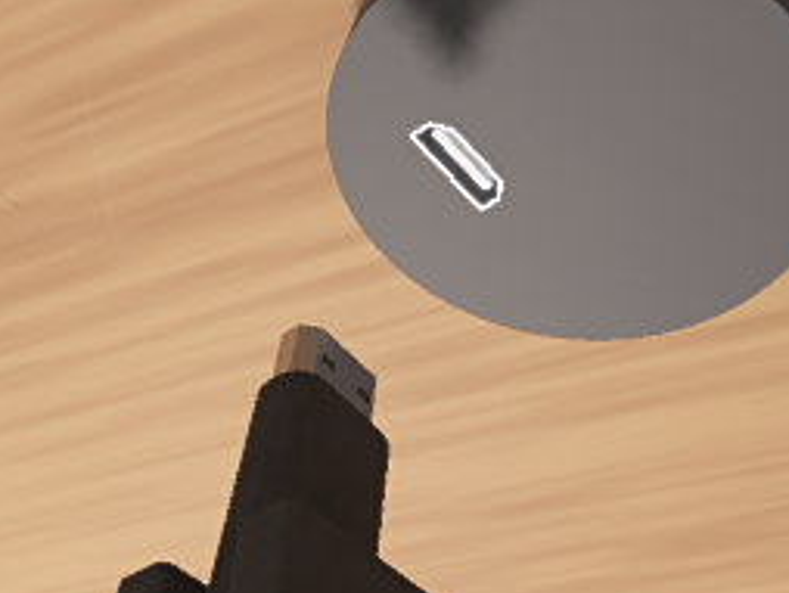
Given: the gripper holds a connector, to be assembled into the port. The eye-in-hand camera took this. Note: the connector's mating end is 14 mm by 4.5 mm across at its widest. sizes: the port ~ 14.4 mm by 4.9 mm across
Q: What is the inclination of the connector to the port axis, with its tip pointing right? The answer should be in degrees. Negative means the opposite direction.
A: -5

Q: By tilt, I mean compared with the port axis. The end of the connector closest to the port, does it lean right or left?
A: It leans left.

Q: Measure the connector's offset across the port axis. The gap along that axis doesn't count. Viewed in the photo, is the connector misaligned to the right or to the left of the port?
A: Left

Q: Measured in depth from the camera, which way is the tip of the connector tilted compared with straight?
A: Away from the camera

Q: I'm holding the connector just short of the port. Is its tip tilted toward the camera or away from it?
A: Away from the camera.

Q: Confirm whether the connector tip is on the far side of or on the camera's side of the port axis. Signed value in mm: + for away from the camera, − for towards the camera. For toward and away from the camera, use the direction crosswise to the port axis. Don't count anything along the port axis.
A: 12.7

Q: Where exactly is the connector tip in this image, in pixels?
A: [336, 359]

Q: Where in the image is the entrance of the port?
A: [461, 163]

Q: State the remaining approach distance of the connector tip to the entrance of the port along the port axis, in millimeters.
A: 25.8 mm

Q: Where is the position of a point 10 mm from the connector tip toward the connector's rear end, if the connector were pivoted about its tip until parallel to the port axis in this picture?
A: [315, 428]

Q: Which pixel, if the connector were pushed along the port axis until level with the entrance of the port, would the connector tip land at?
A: [379, 216]
